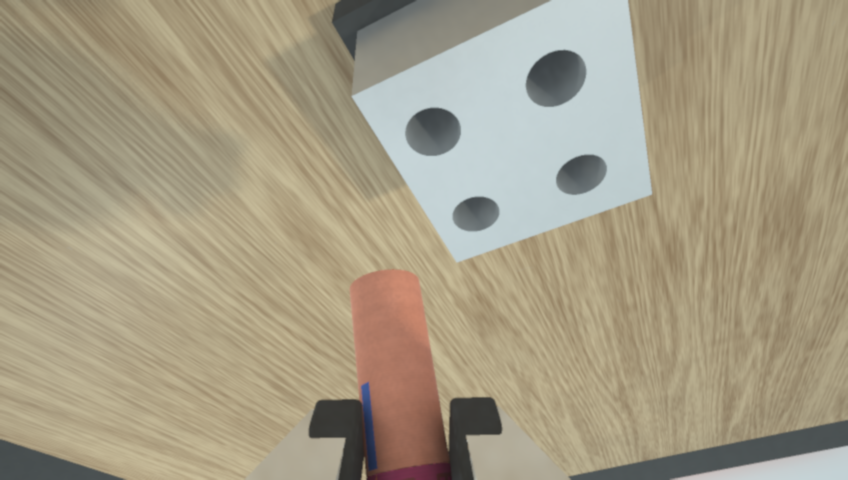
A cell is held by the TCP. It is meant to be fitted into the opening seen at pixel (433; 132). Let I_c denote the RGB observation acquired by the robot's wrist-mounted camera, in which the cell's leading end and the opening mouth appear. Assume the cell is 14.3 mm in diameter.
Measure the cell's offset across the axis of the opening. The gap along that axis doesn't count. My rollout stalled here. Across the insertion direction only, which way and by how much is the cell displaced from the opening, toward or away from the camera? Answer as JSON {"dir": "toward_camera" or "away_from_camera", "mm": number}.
{"dir": "away_from_camera", "mm": 6}
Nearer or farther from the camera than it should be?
farther
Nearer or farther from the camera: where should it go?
nearer
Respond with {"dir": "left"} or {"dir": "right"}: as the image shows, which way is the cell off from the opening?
{"dir": "left"}
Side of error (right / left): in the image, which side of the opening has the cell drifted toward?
Left
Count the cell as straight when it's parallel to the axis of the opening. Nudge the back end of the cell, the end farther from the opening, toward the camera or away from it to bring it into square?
Toward the camera
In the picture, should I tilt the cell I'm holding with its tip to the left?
No
